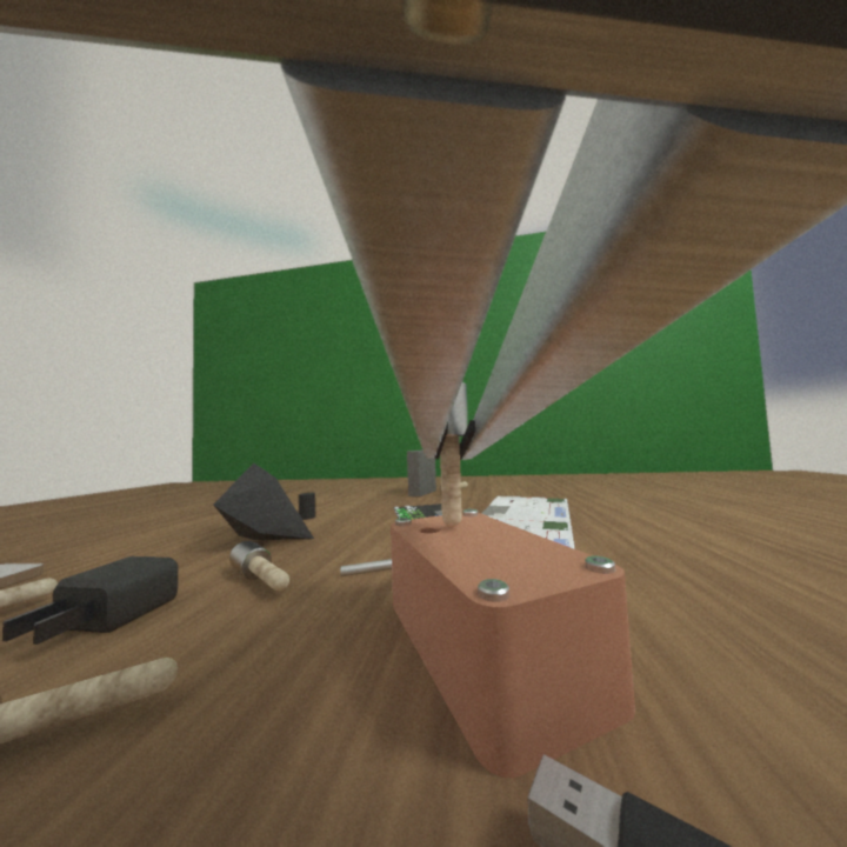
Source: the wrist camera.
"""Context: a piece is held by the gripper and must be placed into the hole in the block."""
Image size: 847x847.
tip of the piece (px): (452, 526)
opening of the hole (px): (429, 530)
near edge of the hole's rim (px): (429, 533)
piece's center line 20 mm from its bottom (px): (450, 472)
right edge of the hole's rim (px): (440, 529)
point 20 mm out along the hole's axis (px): (427, 476)
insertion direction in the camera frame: [0.04, 1.00, -0.06]
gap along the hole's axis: 1.0 mm
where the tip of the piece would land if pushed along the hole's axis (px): (452, 529)
